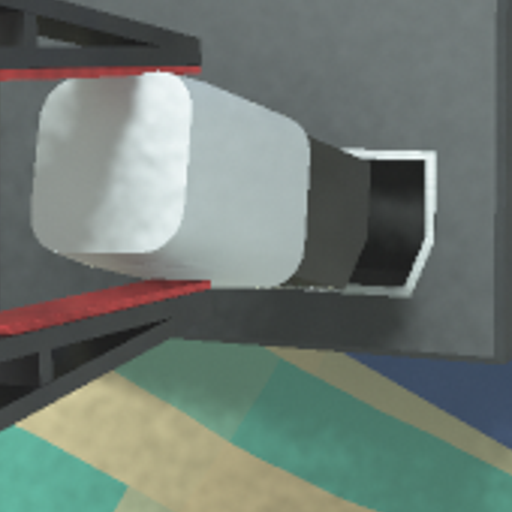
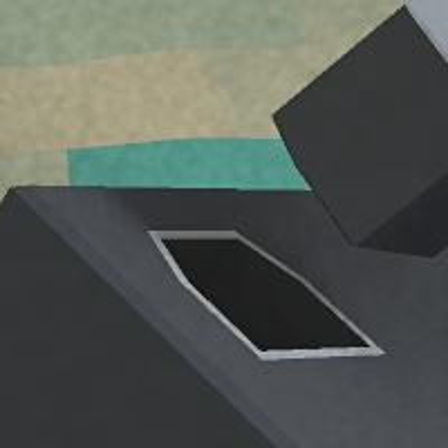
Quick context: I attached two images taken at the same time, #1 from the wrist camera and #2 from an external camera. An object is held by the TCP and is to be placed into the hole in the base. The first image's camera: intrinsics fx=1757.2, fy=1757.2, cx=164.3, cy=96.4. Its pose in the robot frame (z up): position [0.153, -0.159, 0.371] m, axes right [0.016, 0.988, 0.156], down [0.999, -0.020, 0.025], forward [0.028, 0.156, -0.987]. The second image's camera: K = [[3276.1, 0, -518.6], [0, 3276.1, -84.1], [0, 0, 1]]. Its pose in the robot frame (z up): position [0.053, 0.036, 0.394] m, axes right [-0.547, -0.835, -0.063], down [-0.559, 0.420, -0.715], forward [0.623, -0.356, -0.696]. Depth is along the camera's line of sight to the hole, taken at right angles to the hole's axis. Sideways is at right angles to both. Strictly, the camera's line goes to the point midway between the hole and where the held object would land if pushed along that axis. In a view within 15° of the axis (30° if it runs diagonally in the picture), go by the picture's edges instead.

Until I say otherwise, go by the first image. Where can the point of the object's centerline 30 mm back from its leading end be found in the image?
(156, 178)
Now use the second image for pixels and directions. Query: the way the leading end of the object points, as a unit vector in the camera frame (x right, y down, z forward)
[-0.64, 0.64, 0.41]
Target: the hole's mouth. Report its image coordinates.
(256, 293)
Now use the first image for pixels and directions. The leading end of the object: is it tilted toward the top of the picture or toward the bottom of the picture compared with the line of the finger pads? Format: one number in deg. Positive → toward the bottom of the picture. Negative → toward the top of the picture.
14
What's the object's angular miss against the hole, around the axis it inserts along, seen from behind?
3 degrees counterclockwise
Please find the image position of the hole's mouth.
(357, 221)
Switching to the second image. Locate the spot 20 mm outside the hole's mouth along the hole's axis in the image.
(380, 105)
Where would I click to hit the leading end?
(344, 187)
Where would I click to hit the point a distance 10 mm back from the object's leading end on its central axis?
(435, 114)
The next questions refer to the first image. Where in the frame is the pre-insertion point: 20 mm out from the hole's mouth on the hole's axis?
(295, 237)
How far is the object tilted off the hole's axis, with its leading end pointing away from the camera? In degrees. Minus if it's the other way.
-5
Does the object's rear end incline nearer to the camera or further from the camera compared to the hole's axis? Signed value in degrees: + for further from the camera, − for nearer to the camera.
5
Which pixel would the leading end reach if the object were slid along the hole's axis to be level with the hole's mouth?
(340, 218)
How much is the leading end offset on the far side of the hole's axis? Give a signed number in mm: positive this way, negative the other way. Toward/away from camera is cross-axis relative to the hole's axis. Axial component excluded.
1.9
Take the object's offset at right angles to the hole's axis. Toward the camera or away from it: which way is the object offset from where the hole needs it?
Away
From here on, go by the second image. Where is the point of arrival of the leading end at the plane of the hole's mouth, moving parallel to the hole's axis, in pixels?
(273, 295)
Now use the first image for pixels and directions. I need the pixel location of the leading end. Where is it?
(304, 226)
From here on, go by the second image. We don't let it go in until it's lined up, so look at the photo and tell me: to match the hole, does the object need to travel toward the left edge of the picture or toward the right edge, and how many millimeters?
Toward the left edge, 1.2 mm
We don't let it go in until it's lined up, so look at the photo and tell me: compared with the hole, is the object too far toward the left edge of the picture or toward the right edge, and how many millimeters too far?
Toward the right edge, 1.2 mm
